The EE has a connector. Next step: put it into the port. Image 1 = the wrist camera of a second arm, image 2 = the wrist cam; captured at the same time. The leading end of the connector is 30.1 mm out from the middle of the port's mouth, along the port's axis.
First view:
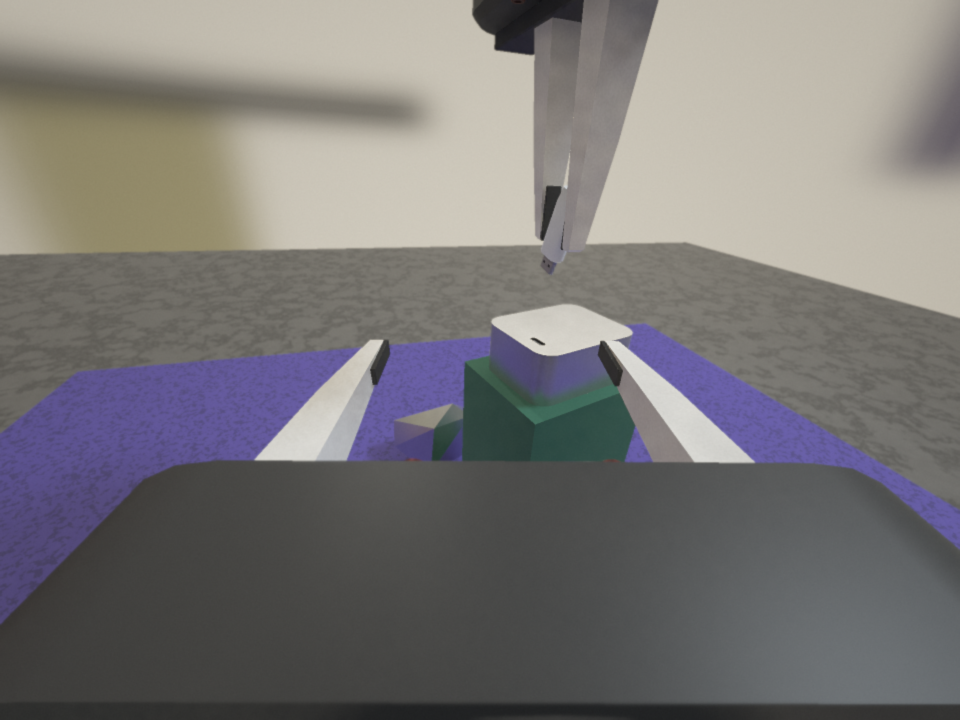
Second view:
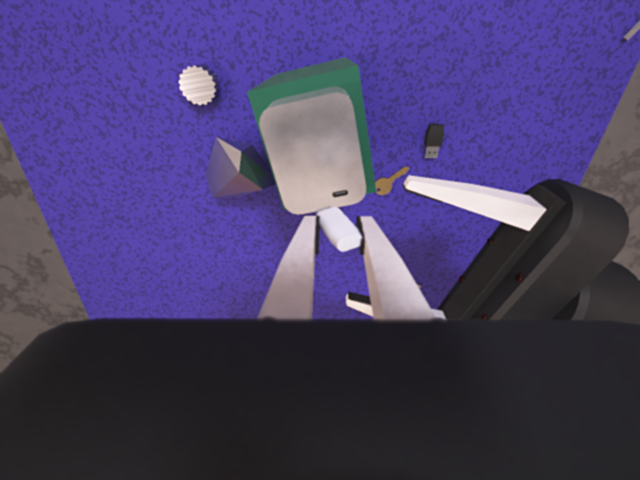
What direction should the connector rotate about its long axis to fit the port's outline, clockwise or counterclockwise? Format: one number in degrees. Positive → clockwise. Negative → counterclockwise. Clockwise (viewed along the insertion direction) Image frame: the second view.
-1
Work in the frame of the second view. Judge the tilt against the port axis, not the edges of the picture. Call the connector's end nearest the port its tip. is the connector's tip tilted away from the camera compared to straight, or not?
yes
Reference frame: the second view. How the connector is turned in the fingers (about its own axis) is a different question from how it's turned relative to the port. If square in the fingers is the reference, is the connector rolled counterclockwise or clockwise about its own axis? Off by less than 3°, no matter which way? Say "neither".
Counterclockwise
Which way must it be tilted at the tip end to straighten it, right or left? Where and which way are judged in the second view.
right
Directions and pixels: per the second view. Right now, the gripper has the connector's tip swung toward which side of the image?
Left
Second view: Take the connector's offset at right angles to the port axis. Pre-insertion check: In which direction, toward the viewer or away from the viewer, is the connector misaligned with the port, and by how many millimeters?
Toward the viewer, 5.3 mm
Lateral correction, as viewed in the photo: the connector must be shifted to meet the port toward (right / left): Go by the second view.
Right
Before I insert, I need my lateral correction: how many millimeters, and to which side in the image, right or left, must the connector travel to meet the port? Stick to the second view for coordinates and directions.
8.9 mm, right
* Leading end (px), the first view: (546, 270)
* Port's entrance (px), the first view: (537, 341)
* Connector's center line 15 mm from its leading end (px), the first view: (557, 238)
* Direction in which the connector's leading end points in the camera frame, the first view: [-0.20, 0.71, 0.68]
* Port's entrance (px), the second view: (340, 193)
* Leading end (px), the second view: (323, 209)
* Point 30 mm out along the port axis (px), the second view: (342, 218)
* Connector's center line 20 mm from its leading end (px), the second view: (337, 227)
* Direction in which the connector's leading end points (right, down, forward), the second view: [-0.30, -0.43, 0.85]
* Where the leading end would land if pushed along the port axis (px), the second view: (323, 185)
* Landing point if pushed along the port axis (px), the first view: (538, 332)
